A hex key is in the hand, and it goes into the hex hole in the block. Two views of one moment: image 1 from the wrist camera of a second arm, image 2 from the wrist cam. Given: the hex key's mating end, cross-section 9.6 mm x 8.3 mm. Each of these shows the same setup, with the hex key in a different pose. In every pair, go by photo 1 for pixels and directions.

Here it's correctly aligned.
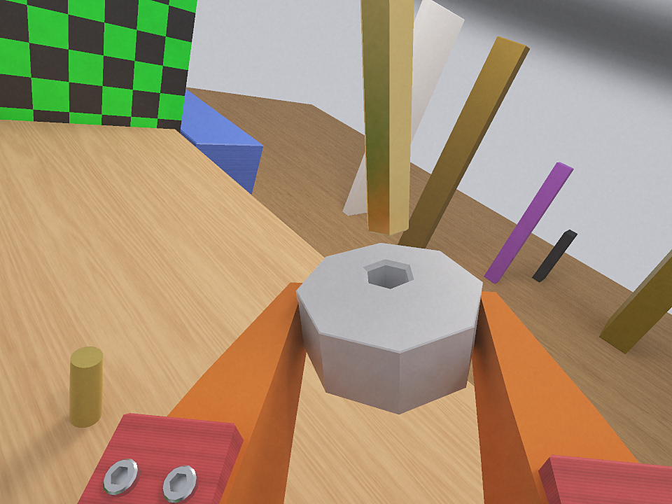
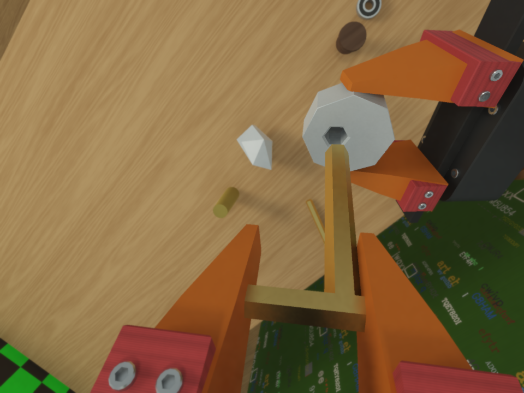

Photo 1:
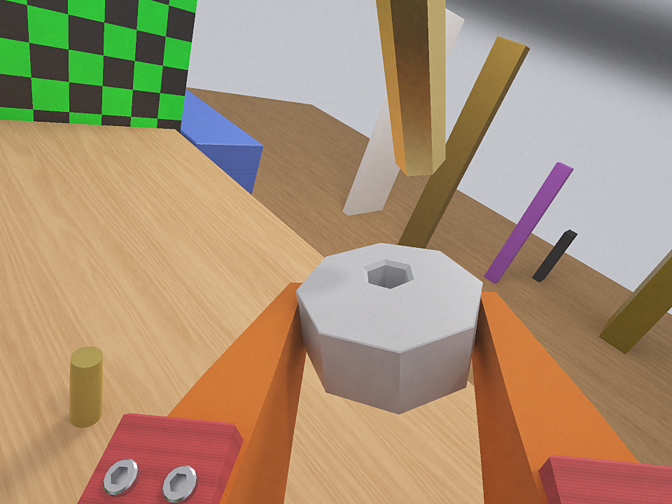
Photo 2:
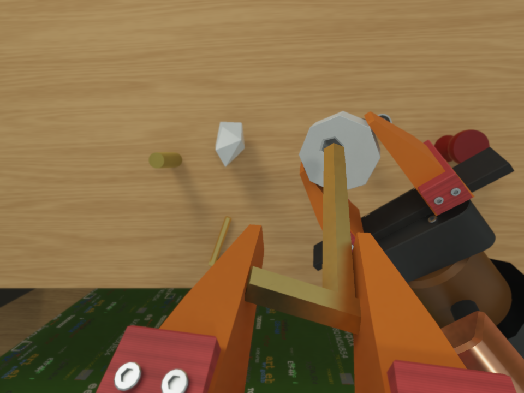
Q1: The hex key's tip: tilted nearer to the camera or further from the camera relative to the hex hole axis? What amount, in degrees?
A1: Further, 21.8°

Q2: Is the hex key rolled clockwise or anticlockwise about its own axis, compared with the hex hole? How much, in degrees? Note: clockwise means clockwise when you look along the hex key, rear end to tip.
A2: Anticlockwise, 19.5°

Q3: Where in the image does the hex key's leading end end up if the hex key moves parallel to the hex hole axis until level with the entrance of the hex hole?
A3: (416, 271)

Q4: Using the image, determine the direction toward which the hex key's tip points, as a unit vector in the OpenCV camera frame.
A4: [0.21, 0.63, 0.75]

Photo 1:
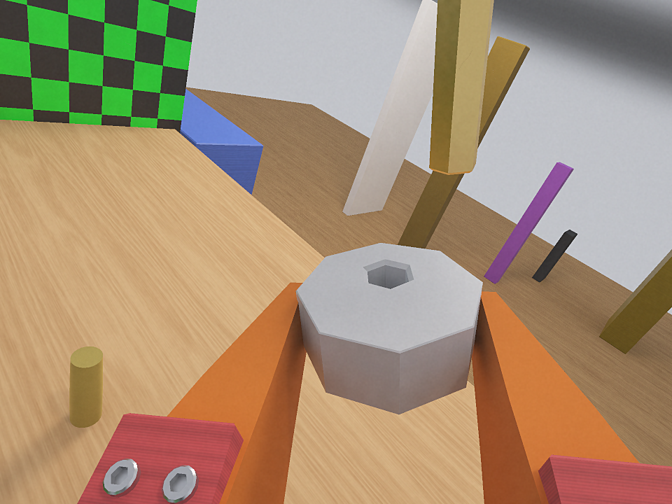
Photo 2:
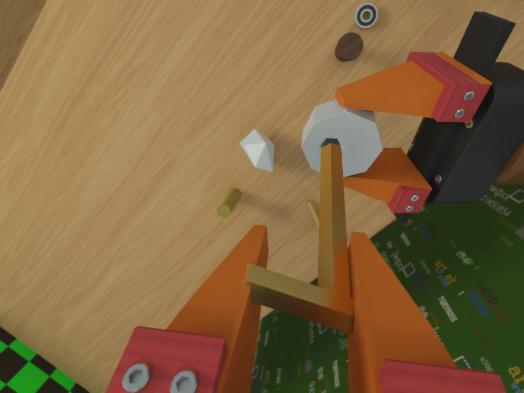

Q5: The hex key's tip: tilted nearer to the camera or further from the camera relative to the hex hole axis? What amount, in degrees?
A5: Further, 0.2°

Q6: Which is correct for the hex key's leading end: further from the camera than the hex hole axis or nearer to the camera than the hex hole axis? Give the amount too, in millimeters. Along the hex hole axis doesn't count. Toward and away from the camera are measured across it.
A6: Further, 4 mm

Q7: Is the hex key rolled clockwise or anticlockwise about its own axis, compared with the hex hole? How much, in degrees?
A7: Clockwise, 23.7°

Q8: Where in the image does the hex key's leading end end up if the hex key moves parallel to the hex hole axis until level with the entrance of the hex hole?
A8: (444, 267)

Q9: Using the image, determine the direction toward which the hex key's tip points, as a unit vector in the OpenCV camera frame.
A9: [0.06, 0.87, 0.49]

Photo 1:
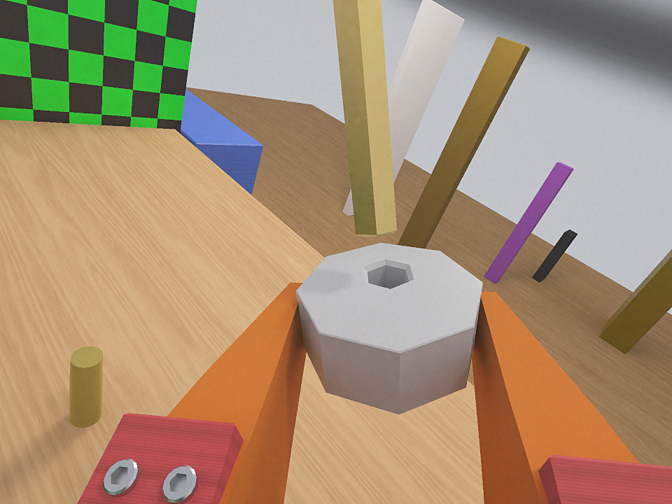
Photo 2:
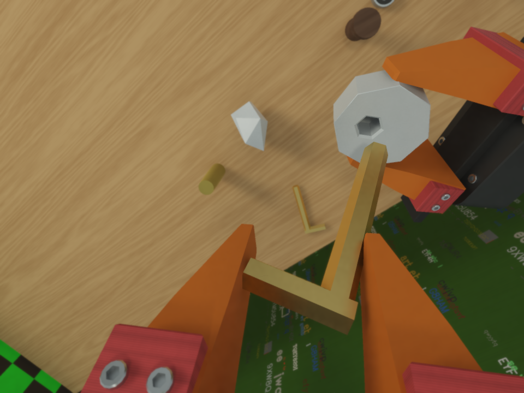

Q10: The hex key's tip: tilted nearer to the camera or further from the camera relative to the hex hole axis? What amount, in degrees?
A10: Nearer, 13.7°

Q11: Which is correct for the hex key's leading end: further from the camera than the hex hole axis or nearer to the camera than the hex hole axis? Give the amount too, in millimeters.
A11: Nearer, 3 mm

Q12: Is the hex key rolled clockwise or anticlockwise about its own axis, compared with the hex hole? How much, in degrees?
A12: Anticlockwise, 0.1°

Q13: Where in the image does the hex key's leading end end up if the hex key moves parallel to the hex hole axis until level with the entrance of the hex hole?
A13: (376, 280)

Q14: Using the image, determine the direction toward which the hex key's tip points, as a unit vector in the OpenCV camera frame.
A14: [0.11, 0.96, 0.26]

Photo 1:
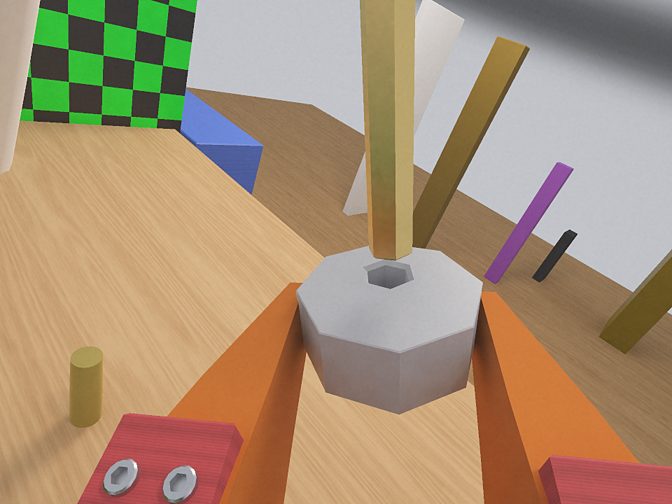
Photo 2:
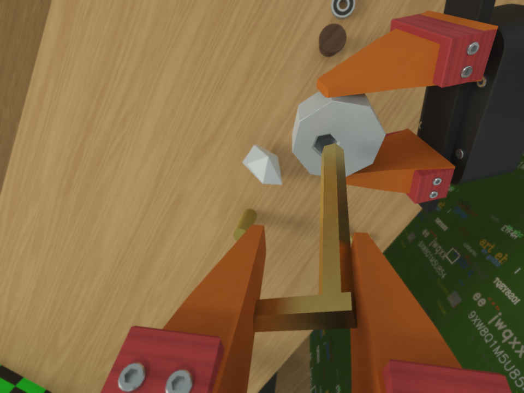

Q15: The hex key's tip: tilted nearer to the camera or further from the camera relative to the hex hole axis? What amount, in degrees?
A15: Nearer, 4.9°

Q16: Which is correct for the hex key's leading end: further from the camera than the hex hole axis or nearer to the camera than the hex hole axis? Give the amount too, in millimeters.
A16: Nearer, 2 mm

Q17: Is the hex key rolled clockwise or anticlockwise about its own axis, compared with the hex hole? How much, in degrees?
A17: Anticlockwise, 8.4°

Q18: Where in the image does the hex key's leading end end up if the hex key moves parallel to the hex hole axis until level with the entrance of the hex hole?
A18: (390, 278)

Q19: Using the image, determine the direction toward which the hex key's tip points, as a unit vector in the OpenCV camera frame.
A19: [0.07, 0.91, 0.41]
